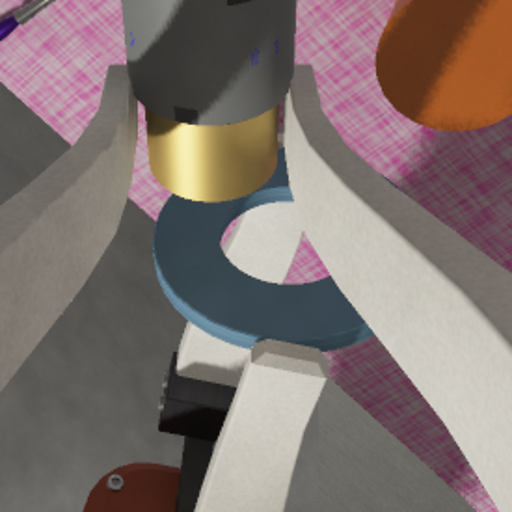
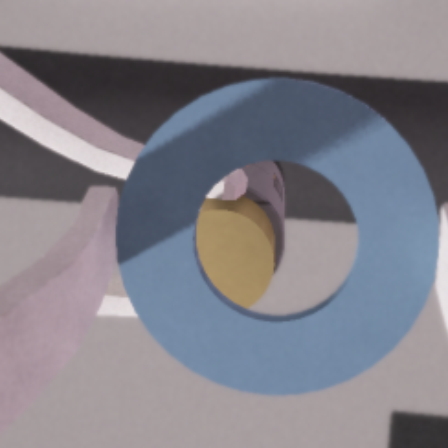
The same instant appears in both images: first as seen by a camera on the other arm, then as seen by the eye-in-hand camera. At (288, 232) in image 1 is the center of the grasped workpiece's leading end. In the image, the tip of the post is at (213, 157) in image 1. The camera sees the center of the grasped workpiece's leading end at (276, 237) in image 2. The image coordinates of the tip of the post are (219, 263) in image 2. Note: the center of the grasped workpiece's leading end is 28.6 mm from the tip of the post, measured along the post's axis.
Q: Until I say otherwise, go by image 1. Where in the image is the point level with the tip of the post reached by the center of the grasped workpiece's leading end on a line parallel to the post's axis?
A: (293, 119)

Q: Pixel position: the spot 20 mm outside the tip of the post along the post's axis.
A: (215, 239)

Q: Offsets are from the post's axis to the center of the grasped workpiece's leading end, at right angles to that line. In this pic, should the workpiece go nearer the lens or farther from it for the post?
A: Nearer

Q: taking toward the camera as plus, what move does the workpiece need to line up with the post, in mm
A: +10.2 mm

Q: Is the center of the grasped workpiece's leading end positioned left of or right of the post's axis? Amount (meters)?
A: Right, 0.0138 m

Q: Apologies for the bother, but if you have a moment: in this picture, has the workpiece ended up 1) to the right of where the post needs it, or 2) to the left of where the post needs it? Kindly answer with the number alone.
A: 1

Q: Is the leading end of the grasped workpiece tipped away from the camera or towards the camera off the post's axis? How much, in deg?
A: Away, 2 deg

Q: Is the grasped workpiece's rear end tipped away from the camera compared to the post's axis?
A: No

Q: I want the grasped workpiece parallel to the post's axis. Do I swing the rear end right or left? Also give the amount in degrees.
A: Left, 1 deg

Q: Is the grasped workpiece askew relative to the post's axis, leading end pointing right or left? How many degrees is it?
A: Left, 1 deg

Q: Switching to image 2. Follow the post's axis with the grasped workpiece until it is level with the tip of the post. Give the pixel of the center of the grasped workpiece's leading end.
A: (277, 201)

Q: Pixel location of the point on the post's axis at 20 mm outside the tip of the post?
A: (212, 293)
